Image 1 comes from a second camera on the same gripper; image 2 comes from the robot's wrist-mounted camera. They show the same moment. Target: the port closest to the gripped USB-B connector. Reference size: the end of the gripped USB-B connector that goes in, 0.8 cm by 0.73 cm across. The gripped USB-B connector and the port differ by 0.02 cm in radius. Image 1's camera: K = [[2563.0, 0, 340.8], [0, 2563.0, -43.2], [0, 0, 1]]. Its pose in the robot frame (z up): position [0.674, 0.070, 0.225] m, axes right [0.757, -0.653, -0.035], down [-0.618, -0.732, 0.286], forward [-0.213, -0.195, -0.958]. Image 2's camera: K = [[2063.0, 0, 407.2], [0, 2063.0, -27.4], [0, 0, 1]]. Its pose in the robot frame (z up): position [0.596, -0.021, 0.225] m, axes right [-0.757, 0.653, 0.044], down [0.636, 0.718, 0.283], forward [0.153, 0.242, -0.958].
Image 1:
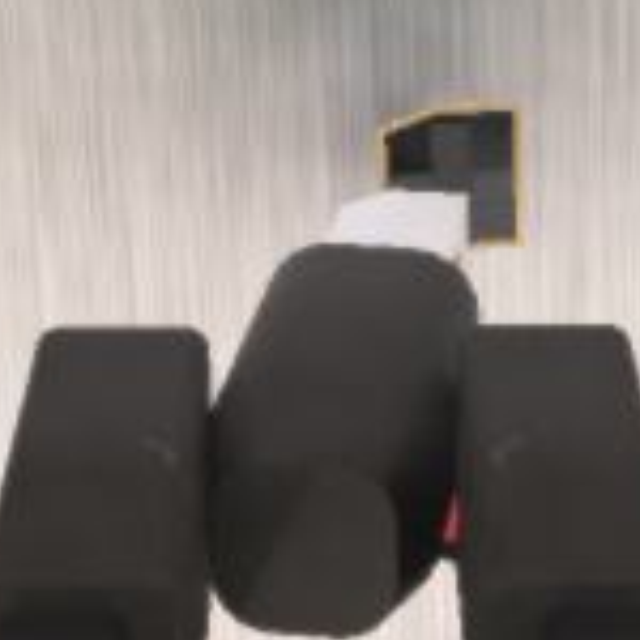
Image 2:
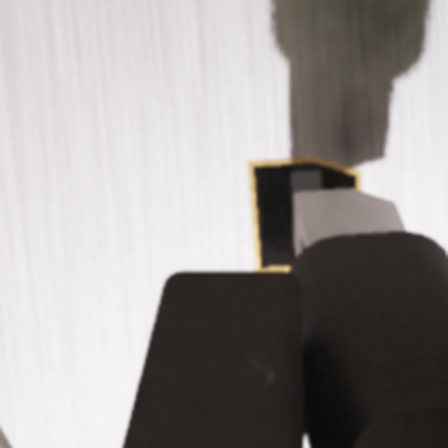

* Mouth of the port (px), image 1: (450, 178)
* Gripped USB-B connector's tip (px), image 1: (403, 253)
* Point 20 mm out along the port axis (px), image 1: (452, 316)
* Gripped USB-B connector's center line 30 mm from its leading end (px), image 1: (317, 507)
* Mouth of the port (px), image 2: (307, 214)
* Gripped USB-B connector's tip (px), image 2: (344, 239)
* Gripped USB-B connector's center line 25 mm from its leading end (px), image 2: (401, 402)
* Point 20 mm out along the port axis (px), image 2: (306, 332)
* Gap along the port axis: 8.2 mm
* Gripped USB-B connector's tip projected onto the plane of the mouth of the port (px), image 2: (343, 195)
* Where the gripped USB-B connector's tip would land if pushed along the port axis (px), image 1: (405, 200)

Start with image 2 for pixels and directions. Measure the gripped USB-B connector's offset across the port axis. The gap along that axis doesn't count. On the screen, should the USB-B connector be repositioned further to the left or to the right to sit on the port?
It should be repositioned further to the left.

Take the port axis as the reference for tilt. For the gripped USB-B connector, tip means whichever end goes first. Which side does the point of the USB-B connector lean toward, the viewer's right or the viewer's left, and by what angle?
The viewer's left, 7°

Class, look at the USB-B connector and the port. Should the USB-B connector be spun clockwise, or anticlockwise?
anticlockwise

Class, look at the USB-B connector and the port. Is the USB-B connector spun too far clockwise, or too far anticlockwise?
clockwise

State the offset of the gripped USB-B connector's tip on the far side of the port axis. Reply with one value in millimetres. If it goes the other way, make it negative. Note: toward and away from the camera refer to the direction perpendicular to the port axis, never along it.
-1.5

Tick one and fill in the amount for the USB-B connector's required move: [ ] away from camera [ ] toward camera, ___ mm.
Away from camera, 1.5 mm

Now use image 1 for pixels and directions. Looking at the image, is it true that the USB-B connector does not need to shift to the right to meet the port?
No

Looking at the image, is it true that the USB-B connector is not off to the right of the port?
Yes
